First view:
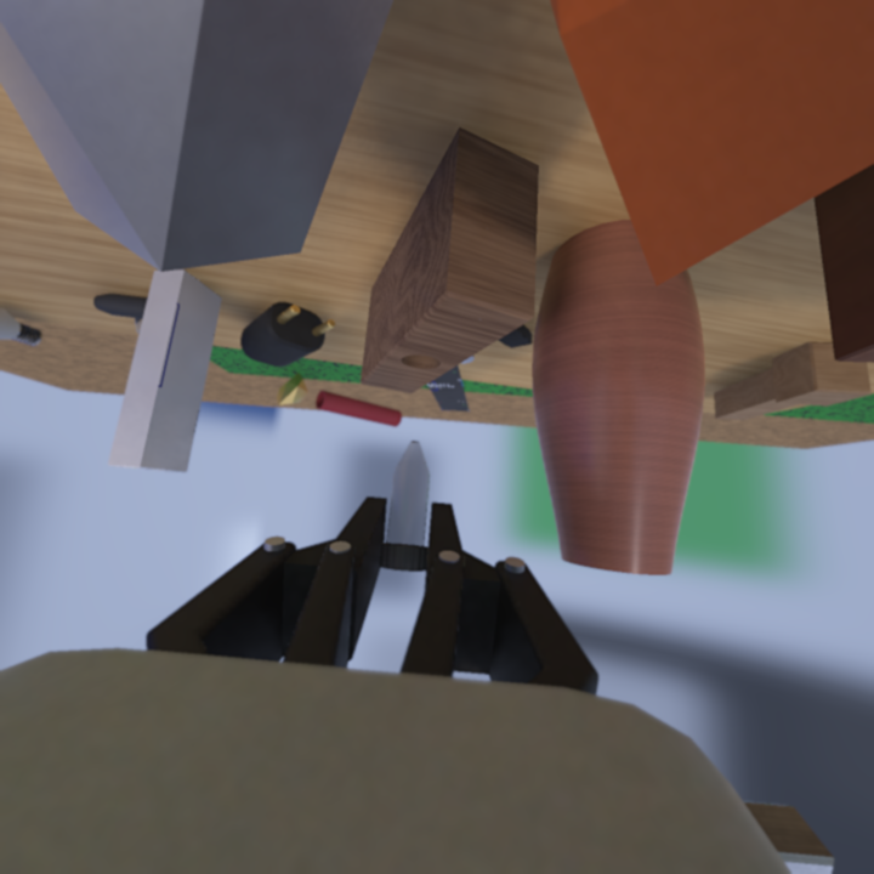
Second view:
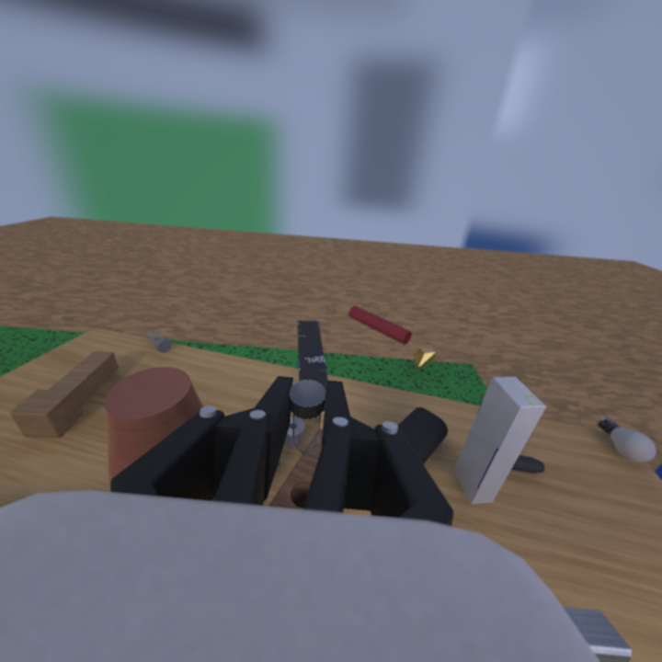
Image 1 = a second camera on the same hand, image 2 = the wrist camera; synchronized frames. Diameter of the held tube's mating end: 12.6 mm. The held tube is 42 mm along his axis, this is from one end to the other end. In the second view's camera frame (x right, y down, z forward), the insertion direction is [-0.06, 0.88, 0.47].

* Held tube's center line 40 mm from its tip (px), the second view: (307, 396)
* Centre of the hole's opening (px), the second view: (303, 494)
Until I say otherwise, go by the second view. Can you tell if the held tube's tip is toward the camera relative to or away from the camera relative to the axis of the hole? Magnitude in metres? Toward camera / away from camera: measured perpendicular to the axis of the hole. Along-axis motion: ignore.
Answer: Away, 0.0033 m
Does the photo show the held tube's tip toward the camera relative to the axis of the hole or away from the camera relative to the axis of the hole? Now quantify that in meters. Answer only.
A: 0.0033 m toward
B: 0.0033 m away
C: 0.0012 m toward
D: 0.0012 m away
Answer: B
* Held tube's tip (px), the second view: (305, 453)
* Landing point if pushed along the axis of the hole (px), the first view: (421, 365)
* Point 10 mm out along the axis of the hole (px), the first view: (418, 389)
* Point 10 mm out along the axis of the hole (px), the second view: (304, 482)
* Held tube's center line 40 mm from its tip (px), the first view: (403, 561)
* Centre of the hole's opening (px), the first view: (420, 362)
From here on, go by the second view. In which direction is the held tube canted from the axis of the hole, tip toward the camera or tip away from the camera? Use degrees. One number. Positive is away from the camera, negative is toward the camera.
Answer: 4
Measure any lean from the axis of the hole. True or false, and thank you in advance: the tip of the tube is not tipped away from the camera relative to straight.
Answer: False
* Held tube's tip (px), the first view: (415, 441)
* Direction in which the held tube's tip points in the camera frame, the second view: [-0.07, 0.85, 0.53]
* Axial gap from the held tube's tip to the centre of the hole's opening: 0.0284 m
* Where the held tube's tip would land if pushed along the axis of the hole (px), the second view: (303, 487)
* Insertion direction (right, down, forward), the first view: [0.08, -0.98, 0.19]
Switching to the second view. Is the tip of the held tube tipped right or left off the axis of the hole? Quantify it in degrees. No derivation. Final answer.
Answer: 0 deg
